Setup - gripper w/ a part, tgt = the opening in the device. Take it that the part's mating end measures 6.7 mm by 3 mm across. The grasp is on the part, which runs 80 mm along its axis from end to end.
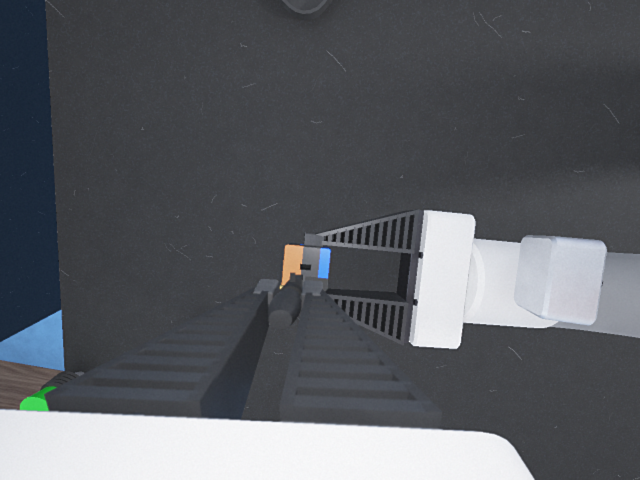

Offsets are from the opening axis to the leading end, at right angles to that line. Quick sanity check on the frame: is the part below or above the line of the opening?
Below
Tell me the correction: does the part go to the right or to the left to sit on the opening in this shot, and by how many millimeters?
To the right, 3.2 millimeters
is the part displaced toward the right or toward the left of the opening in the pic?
toward the left
